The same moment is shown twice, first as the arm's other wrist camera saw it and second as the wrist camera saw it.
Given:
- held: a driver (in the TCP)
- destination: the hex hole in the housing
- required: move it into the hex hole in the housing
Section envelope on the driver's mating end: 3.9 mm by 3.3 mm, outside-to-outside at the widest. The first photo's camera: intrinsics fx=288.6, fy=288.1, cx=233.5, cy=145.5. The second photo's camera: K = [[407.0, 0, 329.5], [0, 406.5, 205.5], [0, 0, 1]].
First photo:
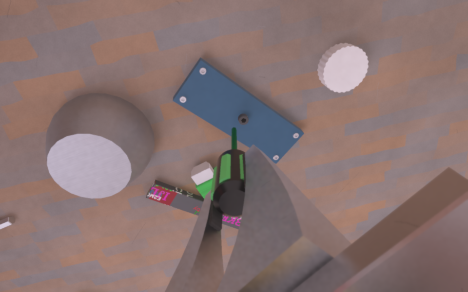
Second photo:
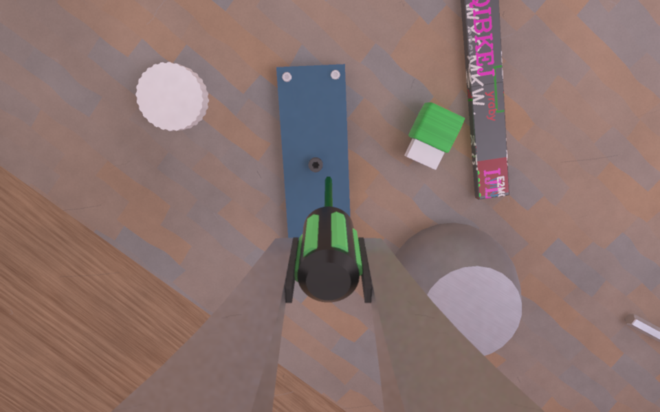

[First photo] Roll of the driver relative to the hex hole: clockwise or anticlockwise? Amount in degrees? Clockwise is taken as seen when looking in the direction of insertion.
Hard to tell from this view: probably between 16° clockwise and 18° anticlockwise. I'd look again from closer, or from another side.
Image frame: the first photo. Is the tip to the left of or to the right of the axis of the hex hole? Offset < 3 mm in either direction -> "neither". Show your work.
Tip at (234, 129), hex hole at (243, 120)
Gap along the axis ≈ 11.1 mm
Pushed straight in, it lands at (232, 122)
Its miss has a component of 11.8 px to the left
Scale that way ≈ 1.26 px/mm
Offset = 11.8 / 1.26 = 9.4 mm
Final answer: left
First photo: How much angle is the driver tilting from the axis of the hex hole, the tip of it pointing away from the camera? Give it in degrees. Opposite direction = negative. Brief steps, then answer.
Tip at (234, 129)
50 mm back along its center line: (234, 157)
If it were straight, that would be at (245, 166)
The difference has a component of 10.9 px nearer to the camera
At about 1.36 px/mm, that's 10.9 / 1.36 = 8.0 mm
Its tail end leans asin(8.0 / 50) = 9° that way, so its tip points further from the camera
Final answer: 9
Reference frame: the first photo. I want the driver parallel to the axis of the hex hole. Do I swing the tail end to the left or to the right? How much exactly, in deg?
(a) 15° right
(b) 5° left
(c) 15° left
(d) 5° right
d
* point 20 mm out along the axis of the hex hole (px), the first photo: (248, 132)
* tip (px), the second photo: (328, 179)
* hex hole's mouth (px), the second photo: (315, 165)
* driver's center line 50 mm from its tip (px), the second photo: (328, 218)
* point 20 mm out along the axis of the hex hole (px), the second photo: (314, 169)
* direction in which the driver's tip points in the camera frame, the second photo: [0.00, -0.39, 0.92]
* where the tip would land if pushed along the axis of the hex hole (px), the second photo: (328, 176)
